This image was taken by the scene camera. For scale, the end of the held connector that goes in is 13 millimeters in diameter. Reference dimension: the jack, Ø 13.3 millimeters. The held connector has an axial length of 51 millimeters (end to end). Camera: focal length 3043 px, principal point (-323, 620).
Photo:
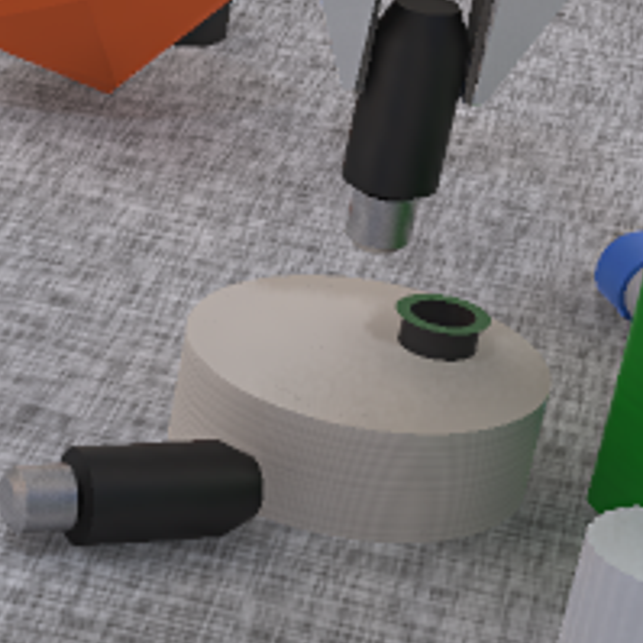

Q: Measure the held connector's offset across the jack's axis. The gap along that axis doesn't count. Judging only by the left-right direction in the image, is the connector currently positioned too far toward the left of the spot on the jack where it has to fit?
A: Yes
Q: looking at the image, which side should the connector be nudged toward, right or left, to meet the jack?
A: right
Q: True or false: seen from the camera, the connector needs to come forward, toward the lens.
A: False
